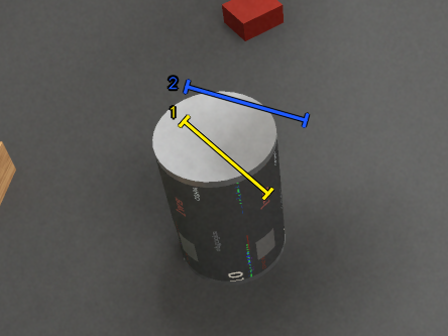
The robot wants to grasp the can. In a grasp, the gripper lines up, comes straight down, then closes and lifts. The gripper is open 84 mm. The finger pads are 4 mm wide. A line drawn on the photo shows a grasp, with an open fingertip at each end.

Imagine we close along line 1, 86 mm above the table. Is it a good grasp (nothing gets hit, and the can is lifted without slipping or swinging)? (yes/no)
yes
